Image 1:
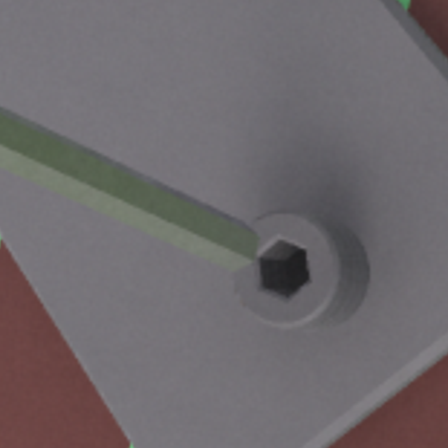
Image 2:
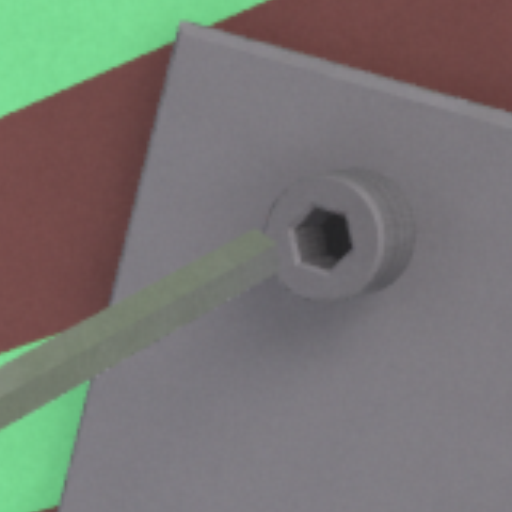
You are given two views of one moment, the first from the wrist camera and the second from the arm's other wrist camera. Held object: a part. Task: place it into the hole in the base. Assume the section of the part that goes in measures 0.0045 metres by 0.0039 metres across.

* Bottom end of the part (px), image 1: (240, 247)
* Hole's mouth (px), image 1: (281, 268)
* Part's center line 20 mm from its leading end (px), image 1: (96, 181)
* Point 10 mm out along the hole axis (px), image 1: (226, 259)
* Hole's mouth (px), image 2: (320, 239)
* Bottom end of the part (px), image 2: (259, 254)
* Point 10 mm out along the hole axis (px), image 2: (262, 251)
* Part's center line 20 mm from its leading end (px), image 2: (110, 336)
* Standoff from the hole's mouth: 8.2 mm
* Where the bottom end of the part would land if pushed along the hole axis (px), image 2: (307, 244)
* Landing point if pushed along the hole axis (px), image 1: (285, 254)

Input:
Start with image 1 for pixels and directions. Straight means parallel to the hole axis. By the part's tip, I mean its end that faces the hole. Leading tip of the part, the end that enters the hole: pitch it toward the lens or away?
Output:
Away

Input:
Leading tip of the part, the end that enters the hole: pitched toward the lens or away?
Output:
Toward the lens

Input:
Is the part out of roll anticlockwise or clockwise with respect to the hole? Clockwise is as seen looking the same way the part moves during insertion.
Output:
Clockwise

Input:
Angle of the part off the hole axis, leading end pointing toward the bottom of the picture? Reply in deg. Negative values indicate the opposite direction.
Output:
+10

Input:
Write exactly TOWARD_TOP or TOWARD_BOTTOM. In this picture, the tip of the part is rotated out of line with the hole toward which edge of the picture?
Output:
TOWARD_BOTTOM

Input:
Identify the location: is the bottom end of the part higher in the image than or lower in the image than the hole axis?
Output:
Higher

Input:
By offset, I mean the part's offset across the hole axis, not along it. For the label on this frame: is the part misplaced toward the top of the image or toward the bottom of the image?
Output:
Top
